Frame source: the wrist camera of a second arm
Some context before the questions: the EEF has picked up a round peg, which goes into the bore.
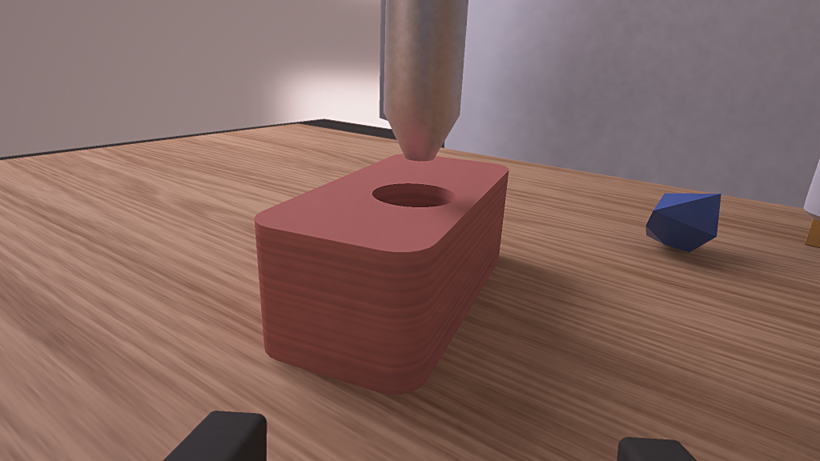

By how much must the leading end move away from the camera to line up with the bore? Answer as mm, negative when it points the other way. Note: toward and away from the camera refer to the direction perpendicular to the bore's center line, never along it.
1.3

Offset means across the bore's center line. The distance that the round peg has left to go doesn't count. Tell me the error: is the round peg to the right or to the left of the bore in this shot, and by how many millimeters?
To the right, 1.0 millimeters

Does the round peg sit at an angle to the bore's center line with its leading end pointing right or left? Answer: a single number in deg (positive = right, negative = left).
0

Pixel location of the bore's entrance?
(414,194)

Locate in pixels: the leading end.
(419,158)

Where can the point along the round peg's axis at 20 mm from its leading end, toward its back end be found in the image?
(423,77)

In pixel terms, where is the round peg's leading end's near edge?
(419,161)

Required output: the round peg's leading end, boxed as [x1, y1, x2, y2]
[405, 154, 433, 161]

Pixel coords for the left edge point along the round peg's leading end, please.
(405,157)

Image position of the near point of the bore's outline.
(413,207)

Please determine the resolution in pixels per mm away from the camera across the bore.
1.0

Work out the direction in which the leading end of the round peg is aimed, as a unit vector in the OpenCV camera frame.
[-0.04, 0.93, 0.35]

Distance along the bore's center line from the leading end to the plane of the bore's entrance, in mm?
10.2 mm

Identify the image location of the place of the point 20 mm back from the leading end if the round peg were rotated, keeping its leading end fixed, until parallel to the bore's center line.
(423,77)

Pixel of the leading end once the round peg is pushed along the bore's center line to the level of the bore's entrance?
(417,195)
